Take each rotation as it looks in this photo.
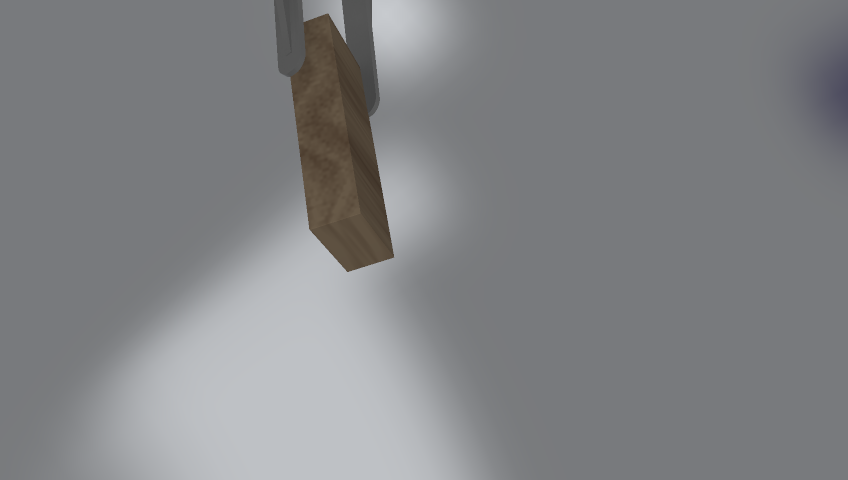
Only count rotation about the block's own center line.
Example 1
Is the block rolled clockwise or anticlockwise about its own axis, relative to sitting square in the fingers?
clockwise
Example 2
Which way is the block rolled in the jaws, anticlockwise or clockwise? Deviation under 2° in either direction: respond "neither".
clockwise
